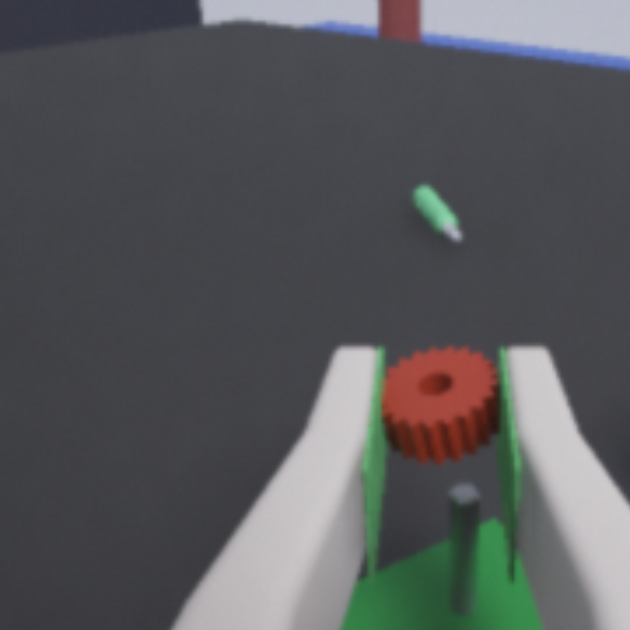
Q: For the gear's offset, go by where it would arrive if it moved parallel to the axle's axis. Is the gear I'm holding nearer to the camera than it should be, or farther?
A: It's farther than it should be.
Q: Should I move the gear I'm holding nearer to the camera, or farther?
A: I should move it nearer.
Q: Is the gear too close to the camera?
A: No.
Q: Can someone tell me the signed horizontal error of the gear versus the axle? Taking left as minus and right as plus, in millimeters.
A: -3.8 mm
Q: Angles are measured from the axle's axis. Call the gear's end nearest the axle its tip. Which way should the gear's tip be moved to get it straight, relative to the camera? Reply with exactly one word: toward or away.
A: toward
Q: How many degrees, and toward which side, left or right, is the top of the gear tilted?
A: 10 degrees, left
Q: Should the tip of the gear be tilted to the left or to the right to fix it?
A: The tip should be tilted to the left.
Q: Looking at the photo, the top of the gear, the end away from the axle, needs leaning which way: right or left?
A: right
